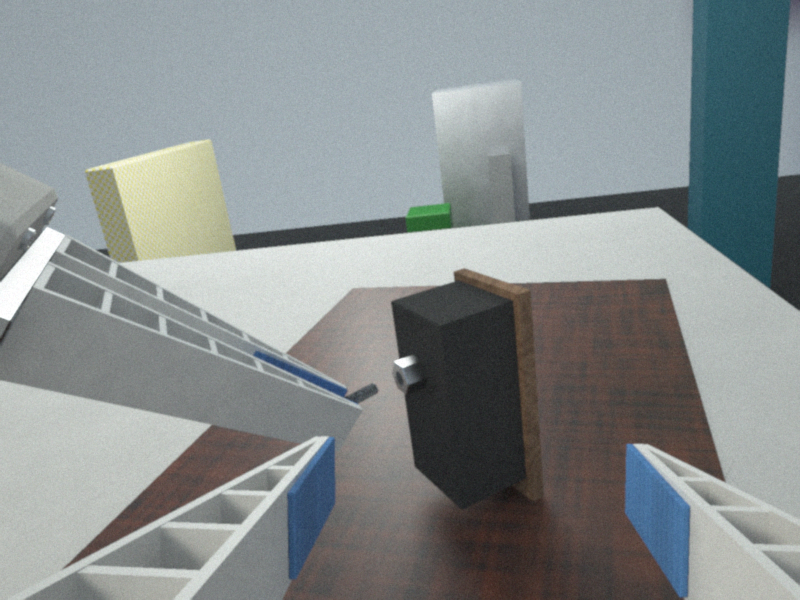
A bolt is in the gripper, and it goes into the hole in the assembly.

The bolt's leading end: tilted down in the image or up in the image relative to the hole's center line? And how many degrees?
up, 7°

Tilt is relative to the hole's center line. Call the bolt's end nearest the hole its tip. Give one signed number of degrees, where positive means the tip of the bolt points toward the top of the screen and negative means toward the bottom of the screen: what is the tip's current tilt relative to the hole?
7

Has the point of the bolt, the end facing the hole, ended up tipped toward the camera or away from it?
Away from it

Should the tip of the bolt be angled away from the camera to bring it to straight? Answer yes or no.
no
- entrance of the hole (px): (399, 378)
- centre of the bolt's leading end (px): (374, 388)
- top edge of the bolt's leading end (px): (372, 382)
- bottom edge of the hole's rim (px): (402, 386)
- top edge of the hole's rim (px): (396, 371)
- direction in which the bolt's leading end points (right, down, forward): [0.72, -0.32, 0.61]
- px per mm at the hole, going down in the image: 3.0
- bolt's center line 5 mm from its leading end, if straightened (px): (360, 393)
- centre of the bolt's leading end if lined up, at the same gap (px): (373, 388)
